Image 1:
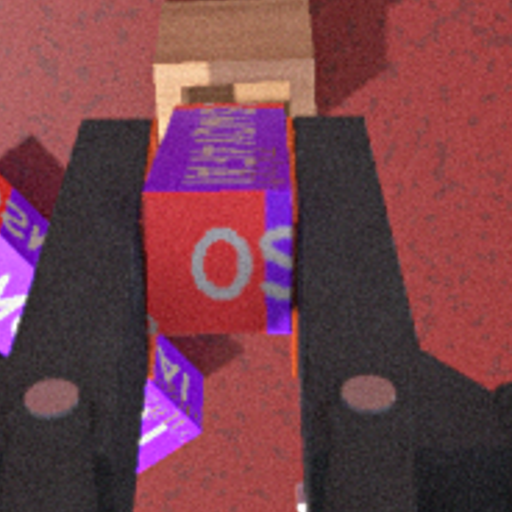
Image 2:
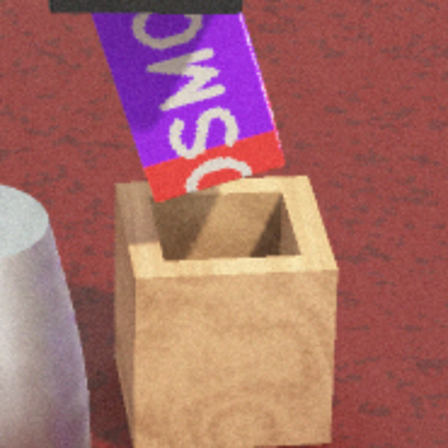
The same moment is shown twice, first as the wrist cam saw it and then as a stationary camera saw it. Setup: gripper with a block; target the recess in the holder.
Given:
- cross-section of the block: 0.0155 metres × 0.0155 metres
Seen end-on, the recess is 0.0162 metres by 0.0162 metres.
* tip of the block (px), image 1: (230, 156)
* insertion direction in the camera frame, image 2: [-0.07, 0.85, 0.53]
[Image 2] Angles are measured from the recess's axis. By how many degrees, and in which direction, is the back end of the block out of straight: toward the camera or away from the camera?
2°, toward the camera
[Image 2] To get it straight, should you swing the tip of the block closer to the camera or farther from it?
closer
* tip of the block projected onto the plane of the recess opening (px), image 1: (231, 124)
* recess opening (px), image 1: (237, 132)
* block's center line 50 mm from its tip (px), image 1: (219, 247)
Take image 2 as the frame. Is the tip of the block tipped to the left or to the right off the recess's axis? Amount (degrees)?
right, 17°
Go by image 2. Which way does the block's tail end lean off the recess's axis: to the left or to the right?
left
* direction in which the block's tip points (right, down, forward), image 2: [0.22, 0.80, 0.56]
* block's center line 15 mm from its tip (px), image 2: (178, 44)
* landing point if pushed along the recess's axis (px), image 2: (213, 229)
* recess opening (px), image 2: (224, 225)
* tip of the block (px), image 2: (214, 154)
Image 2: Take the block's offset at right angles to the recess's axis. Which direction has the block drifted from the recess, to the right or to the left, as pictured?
It has drifted to the left.
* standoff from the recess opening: 10.0 mm
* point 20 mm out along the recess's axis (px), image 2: (227, 73)
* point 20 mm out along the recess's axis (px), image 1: (236, 199)
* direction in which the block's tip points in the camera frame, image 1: [0.00, -0.14, 0.99]
